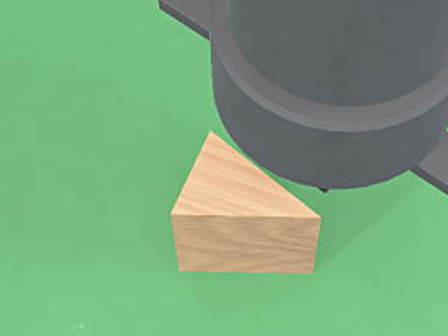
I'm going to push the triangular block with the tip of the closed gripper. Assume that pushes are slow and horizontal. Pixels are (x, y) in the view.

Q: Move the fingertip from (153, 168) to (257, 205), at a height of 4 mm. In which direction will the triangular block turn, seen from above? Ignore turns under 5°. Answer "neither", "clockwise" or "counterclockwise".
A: clockwise
